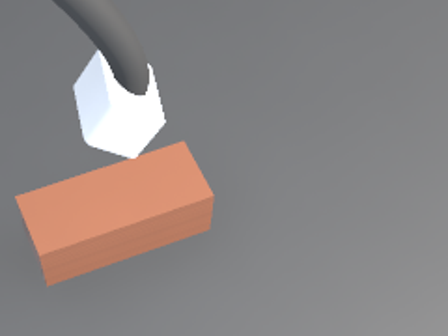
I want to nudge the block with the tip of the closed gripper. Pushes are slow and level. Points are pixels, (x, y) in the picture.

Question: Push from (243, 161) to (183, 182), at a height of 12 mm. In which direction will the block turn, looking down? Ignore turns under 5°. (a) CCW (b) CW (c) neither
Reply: c
